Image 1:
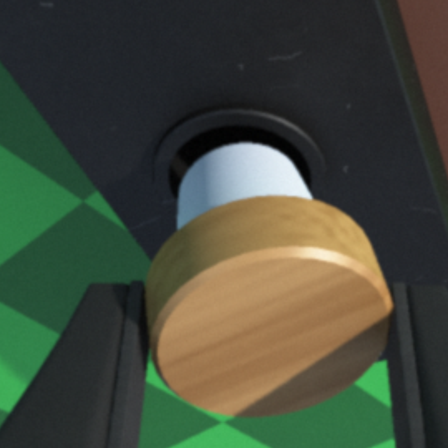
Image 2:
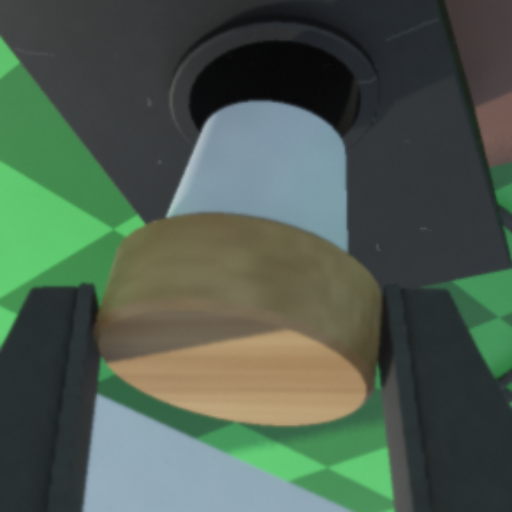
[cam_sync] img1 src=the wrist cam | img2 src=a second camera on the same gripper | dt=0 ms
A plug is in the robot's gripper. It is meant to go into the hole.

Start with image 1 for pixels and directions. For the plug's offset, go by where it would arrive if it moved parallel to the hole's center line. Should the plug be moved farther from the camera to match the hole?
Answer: Yes

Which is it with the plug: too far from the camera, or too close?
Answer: Too close to the camera, 3 mm.

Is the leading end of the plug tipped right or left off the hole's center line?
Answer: Left

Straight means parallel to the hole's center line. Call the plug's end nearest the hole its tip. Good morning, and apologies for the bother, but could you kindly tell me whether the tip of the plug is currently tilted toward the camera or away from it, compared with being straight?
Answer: Away

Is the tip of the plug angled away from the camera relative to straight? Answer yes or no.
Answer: yes

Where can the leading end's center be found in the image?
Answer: (240, 195)

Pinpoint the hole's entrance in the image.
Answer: (240, 181)

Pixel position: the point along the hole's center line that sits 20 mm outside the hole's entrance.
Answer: (237, 263)

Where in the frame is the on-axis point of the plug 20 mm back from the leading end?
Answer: (258, 272)

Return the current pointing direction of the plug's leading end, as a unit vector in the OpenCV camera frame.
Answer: [-0.18, -0.71, 0.68]

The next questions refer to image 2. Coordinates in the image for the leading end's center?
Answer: (273, 147)

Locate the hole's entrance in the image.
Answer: (274, 105)

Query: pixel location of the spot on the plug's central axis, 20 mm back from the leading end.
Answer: (251, 264)

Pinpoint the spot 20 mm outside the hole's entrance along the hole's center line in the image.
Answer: (278, 209)

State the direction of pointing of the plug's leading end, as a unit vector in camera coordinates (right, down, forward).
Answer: [0.18, -0.80, 0.58]

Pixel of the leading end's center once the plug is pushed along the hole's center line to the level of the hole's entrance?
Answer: (272, 117)

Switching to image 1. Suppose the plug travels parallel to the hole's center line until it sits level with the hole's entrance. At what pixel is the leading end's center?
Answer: (241, 171)

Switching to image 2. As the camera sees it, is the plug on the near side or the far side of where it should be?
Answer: the far side

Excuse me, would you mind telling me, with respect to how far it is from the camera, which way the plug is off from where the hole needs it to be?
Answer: Too far from the camera

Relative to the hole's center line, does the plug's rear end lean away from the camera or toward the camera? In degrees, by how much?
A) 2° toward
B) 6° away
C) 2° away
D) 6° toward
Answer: B
